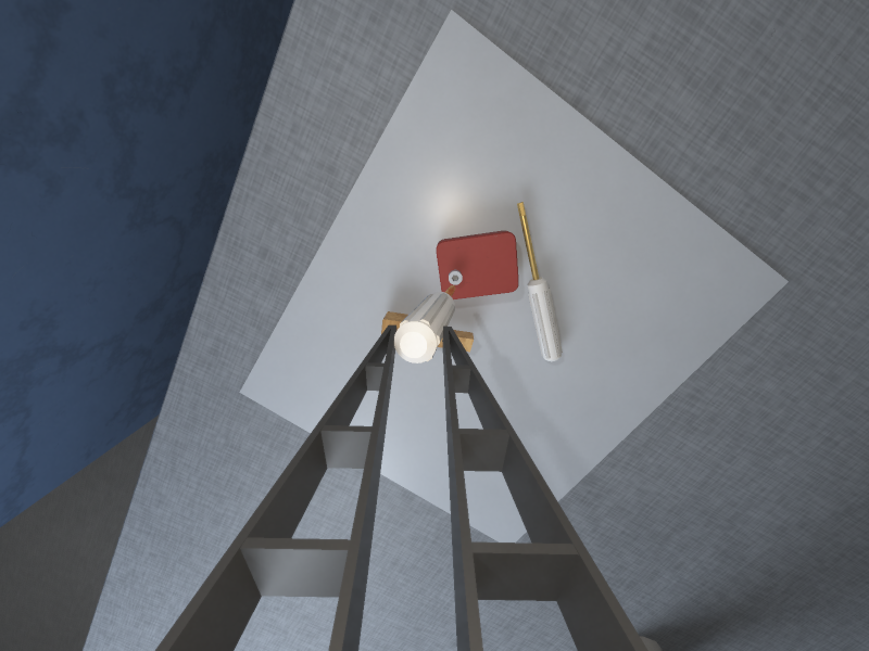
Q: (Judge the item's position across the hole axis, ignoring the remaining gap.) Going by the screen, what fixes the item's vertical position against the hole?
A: Bring it higher

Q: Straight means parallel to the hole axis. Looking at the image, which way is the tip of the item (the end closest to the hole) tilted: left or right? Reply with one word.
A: right

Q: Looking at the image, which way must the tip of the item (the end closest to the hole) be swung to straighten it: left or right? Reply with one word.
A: left

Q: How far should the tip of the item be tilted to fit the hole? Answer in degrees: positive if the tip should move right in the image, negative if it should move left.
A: -6°

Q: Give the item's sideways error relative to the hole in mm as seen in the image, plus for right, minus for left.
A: -2 mm

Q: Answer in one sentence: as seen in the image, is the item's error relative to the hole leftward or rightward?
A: Its error is leftward.

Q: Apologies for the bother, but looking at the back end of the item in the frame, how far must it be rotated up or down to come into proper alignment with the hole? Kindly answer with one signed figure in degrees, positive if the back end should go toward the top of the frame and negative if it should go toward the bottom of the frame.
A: -3°

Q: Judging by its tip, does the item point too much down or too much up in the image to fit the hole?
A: down

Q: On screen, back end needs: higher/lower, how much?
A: Lower, 3°
